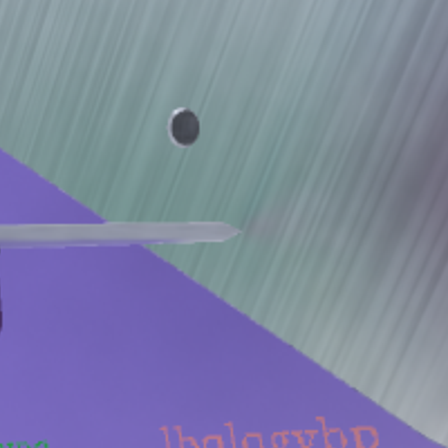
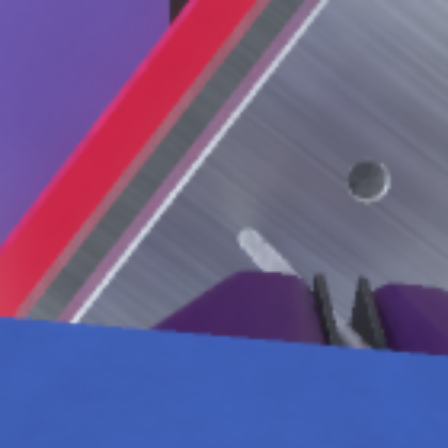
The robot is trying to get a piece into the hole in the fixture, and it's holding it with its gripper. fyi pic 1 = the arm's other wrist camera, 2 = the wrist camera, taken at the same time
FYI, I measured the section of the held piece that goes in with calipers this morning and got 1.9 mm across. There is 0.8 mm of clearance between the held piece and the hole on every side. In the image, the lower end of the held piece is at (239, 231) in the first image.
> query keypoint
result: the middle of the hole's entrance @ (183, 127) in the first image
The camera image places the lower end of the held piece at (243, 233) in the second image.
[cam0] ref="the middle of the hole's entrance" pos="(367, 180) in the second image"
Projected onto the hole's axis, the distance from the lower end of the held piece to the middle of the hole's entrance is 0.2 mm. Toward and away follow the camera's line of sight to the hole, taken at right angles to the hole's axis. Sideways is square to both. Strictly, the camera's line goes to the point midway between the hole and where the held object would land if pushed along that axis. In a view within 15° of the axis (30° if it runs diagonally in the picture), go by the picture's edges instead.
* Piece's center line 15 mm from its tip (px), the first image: (129, 233)
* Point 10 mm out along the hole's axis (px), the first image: (117, 126)
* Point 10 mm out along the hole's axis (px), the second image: (389, 206)
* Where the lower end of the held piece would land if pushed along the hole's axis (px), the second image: (243, 232)
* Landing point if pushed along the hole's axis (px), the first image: (240, 231)
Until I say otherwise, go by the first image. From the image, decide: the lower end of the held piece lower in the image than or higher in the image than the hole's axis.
Lower
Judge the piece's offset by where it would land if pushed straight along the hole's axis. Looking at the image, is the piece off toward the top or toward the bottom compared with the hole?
It's off toward the bottom of the image.
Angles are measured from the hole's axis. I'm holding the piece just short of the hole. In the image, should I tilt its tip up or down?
Up
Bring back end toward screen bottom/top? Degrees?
Toward screen bottom, 3°
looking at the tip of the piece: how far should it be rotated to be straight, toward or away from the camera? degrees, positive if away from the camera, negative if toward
+5°
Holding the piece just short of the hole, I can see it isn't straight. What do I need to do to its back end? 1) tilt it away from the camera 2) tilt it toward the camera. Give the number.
2
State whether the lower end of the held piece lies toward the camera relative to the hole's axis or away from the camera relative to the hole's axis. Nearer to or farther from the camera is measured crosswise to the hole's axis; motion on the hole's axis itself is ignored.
Toward
